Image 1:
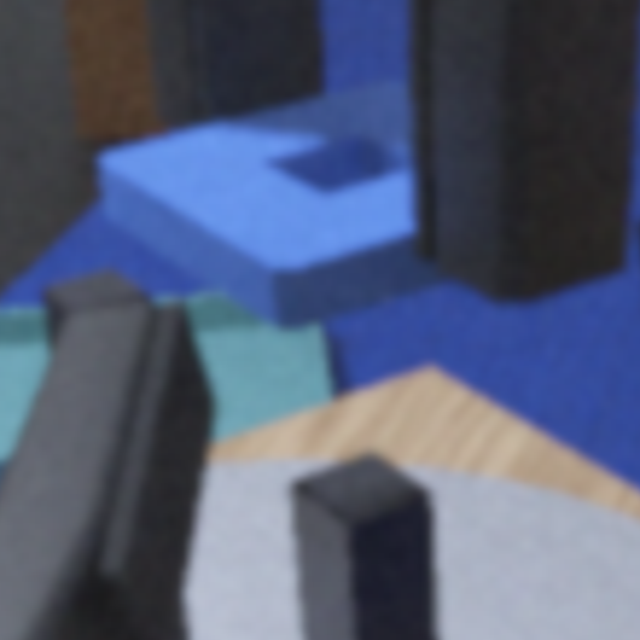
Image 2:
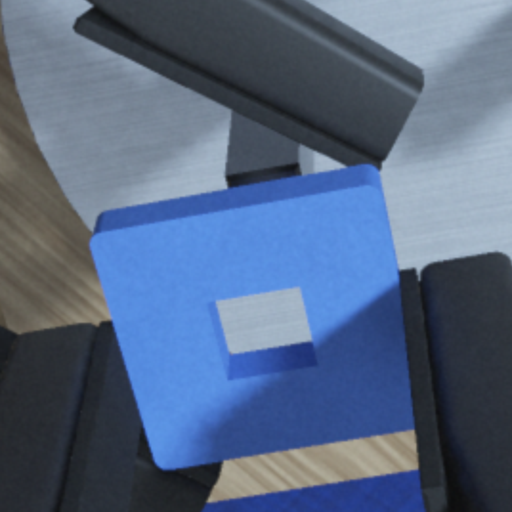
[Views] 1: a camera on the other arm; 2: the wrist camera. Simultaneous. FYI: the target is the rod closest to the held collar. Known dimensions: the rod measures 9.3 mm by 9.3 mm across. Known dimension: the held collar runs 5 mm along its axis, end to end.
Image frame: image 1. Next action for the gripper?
It's lined up and straight, so guide it straight on.
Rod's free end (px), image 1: (360, 480)
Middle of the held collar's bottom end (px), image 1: (346, 223)
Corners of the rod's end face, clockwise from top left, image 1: (297, 477), (372, 449), (423, 484), (347, 513)
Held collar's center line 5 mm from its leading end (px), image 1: (343, 166)
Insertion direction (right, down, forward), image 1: [0.03, 0.93, 0.36]
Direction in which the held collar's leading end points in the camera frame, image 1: [0.03, 0.93, 0.36]
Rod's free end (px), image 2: (269, 204)
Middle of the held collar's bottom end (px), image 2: (264, 309)
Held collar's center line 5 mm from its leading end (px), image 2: (263, 333)
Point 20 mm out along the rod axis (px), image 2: (265, 286)
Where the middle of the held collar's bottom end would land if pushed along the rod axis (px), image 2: (269, 206)
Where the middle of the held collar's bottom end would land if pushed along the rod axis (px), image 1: (362, 480)
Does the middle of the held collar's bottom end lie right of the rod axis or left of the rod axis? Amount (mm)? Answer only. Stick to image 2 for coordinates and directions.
0.0 mm
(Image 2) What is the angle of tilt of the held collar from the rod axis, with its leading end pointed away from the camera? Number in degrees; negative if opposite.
0
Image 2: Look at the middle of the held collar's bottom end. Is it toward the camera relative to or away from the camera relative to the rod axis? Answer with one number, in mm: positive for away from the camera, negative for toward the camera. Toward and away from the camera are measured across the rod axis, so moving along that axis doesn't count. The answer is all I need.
0.2
